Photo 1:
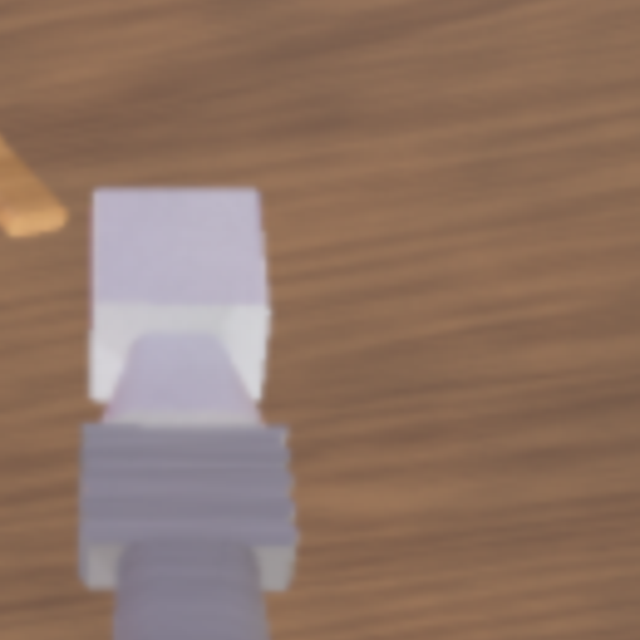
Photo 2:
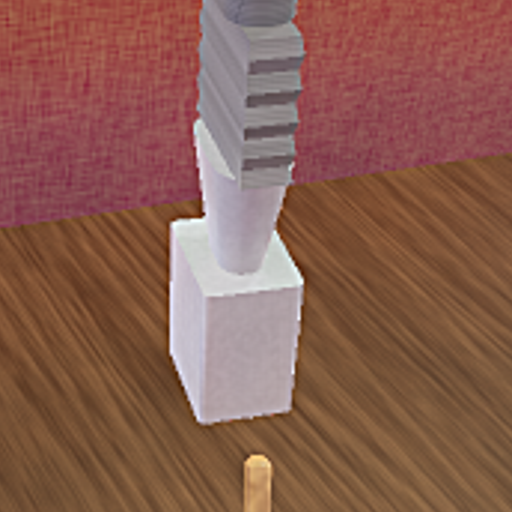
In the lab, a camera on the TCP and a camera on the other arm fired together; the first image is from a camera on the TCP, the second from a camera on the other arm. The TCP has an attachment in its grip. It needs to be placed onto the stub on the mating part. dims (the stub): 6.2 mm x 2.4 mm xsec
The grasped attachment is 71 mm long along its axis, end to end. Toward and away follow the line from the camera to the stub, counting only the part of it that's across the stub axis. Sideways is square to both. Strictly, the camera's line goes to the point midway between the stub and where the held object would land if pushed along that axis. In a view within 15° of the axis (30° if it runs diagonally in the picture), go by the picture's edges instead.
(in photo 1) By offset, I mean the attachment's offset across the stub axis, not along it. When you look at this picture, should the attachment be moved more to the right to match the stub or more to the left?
left

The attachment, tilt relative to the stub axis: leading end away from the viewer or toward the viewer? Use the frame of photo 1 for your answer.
Away

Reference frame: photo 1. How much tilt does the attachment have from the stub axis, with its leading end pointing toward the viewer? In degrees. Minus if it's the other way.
-25

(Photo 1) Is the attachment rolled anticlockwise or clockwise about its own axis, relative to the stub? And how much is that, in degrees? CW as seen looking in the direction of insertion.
14° anticlockwise

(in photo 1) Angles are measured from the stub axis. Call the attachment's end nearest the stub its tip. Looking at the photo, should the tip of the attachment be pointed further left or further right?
It should be pointed further left.

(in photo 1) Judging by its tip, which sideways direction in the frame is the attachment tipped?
Right
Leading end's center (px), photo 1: [172, 236]
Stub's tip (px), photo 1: [41, 226]
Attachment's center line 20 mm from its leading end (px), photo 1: [179, 392]
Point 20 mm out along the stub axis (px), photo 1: [173, 373]
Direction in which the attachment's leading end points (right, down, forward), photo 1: [0.04, -0.74, 0.67]
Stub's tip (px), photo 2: [258, 457]
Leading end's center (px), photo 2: [228, 379]
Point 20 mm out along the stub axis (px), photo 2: [258, 253]
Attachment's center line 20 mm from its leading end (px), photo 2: [238, 209]
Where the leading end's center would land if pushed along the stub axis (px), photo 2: [228, 448]
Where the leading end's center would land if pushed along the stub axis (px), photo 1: [124, 185]

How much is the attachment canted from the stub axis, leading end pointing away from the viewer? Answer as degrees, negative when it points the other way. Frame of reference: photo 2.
33

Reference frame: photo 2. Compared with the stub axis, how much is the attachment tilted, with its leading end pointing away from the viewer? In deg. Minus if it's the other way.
33
